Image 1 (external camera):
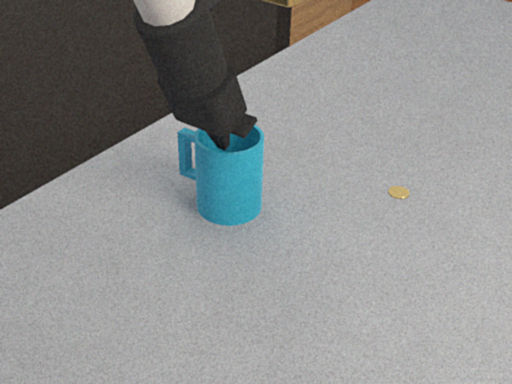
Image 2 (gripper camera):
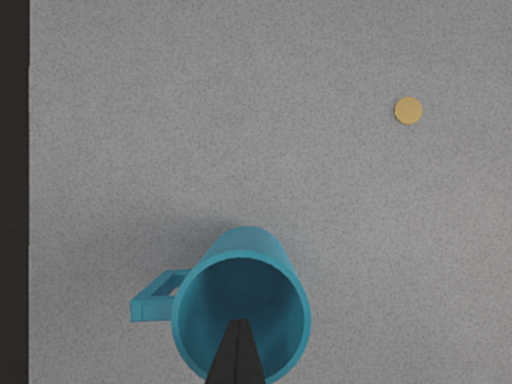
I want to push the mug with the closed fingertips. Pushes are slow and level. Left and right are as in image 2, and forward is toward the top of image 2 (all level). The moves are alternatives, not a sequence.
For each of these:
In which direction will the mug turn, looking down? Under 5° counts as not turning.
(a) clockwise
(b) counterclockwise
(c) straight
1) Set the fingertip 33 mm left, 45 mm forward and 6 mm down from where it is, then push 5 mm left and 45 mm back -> b
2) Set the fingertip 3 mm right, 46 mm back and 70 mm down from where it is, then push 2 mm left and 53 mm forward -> b
